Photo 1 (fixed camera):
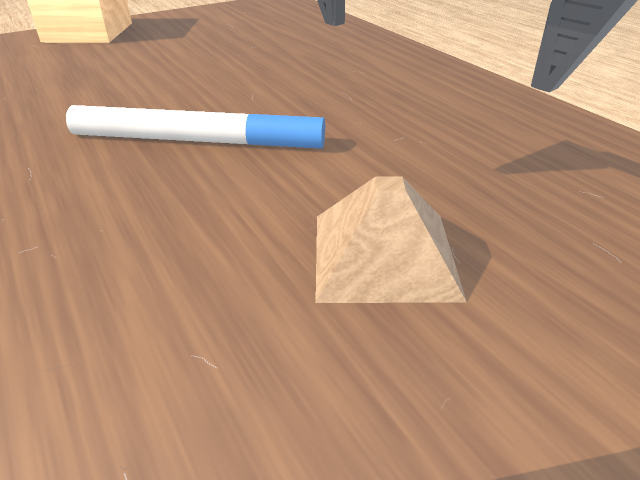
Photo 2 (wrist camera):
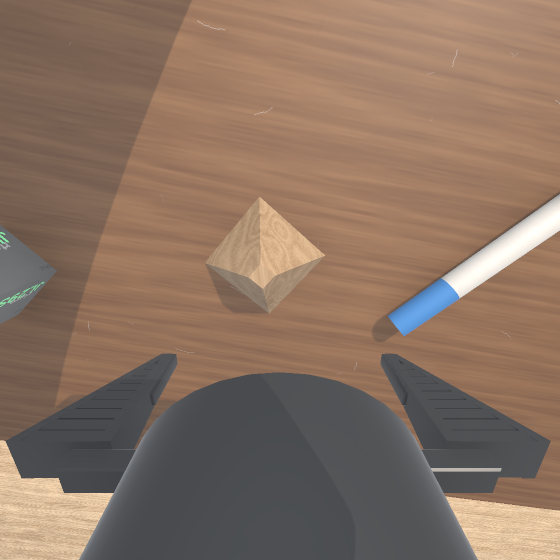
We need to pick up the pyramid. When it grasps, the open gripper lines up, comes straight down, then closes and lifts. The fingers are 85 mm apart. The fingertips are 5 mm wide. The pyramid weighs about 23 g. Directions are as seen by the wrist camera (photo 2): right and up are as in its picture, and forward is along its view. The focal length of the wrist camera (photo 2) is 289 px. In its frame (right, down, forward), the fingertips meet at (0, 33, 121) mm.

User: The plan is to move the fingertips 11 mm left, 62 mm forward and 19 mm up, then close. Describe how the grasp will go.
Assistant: It slips out of the fingers as they lift.

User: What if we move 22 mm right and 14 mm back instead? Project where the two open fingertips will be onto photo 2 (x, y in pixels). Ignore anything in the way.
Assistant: (223, 369) and (454, 369)

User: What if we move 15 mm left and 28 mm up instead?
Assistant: (141, 292) and (345, 292)

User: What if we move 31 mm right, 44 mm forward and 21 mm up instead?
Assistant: (259, 301) and (409, 301)

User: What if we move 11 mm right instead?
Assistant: (202, 357) and (406, 358)

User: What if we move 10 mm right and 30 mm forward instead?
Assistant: (217, 342) and (380, 343)

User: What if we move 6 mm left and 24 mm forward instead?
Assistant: (182, 345) and (351, 345)

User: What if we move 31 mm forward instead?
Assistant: (198, 342) and (359, 342)
